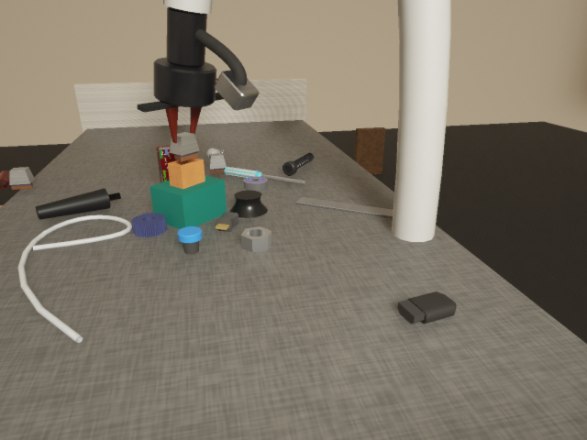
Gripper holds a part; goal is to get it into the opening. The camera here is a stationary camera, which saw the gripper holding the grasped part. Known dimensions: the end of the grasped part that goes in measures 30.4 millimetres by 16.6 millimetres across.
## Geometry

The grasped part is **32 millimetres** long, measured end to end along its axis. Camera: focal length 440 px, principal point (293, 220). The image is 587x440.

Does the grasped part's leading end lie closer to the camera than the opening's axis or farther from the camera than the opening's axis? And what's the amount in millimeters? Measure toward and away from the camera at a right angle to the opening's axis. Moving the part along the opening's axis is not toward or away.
Can't tell exactly from this view: probably between 7.0 mm closer and 14.0 mm farther. I'd look again from closer, or from another side.
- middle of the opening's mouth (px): (185, 161)
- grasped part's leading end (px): (185, 158)
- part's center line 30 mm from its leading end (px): (183, 135)
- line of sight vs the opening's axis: 75°
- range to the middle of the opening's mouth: 60.0 cm
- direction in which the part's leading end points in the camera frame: [0.00, 0.92, 0.39]
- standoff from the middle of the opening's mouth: 3.7 mm
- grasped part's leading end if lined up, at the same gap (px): (185, 158)
